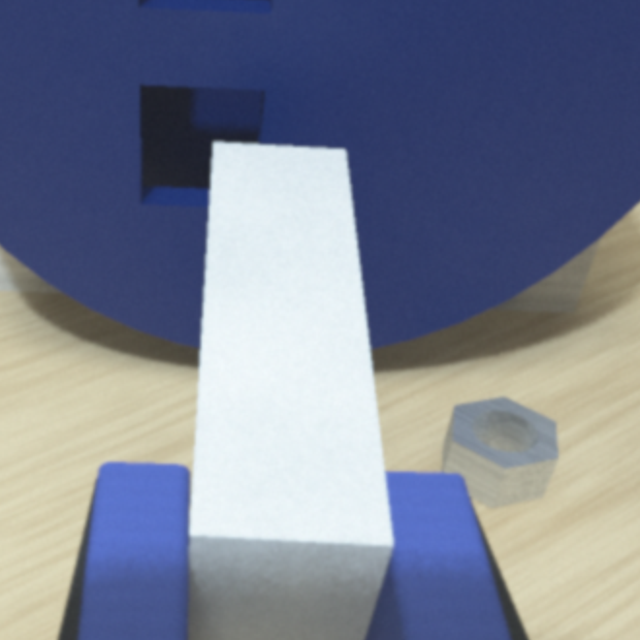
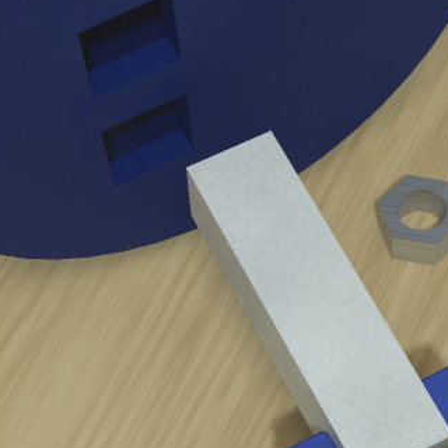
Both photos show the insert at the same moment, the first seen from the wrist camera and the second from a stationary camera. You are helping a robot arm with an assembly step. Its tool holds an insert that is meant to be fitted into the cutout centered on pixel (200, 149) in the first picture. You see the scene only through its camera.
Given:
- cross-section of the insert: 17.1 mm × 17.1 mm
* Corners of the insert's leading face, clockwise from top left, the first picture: (213,142), (345,149), (326,263), (208,256)
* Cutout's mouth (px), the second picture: (149,141)
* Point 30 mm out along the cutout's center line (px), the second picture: (223,258)
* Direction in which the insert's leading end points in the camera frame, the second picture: [-0.45, -0.81, 0.37]
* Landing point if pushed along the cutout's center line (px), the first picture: (268,164)
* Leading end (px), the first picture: (273,206)

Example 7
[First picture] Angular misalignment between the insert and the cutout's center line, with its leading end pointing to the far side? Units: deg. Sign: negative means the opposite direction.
-5

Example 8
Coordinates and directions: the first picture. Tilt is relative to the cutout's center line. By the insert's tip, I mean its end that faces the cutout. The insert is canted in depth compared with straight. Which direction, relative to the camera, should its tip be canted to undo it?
Away from the camera
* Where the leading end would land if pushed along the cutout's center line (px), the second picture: (198,125)

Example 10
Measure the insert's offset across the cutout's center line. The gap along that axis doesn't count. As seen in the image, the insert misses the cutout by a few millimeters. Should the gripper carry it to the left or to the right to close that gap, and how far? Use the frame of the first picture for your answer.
To the left, 10 mm

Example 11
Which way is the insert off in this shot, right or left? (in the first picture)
It's off to the right.
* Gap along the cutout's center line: 13 mm
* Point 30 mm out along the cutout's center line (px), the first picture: (198,253)
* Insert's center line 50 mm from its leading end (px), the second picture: (357,395)
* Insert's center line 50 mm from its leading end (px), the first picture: (278,470)

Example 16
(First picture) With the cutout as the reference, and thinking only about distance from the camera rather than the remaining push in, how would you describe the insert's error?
Further from the camera than the target

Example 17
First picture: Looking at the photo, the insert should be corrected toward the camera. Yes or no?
Yes
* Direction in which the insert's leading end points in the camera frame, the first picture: [0.04, -0.76, 0.64]

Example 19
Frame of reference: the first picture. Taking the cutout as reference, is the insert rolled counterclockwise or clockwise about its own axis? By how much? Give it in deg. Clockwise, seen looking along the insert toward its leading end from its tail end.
0°

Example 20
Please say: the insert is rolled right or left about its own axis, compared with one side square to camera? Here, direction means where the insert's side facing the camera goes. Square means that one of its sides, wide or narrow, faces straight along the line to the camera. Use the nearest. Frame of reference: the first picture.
Right
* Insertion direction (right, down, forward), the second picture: [-0.47, -0.76, 0.44]

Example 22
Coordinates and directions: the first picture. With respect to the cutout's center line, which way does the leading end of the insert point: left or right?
Right
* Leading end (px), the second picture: (230,173)
